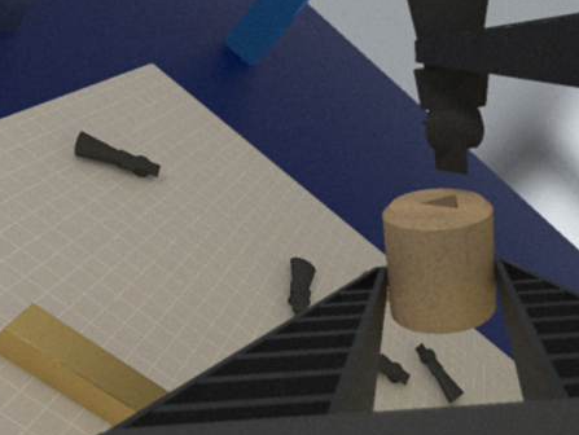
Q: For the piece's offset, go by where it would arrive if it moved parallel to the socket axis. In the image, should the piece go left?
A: Yes
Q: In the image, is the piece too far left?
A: No
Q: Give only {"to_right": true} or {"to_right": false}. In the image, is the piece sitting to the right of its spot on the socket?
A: {"to_right": true}
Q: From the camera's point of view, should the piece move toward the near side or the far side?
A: Toward the near side.
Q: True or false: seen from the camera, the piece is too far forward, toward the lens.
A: False
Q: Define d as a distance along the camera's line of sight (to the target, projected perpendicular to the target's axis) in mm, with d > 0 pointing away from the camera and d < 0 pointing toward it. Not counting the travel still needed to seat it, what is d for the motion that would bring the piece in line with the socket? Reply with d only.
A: -5
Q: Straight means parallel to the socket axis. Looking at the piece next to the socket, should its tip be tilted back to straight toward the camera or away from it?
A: Its tip should be tilted back toward the camera.
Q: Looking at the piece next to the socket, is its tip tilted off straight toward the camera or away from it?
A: Its tip is tilted off away from the camera.
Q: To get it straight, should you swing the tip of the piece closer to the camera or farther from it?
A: closer
